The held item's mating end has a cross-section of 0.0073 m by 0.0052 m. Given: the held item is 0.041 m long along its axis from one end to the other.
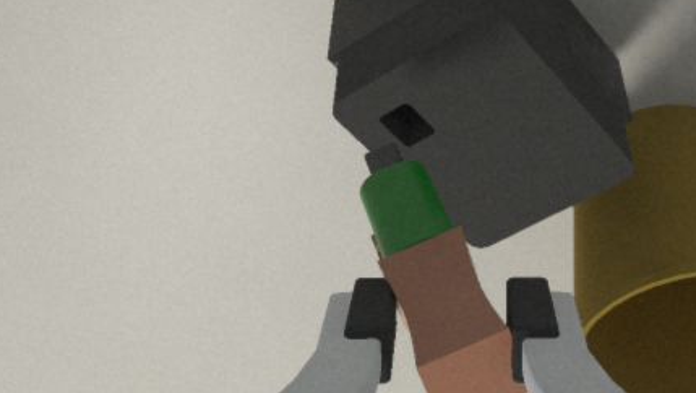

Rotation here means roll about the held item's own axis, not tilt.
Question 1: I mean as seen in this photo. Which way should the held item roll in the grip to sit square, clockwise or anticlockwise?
clockwise

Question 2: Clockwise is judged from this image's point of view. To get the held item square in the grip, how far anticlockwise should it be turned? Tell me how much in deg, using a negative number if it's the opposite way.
-12.7
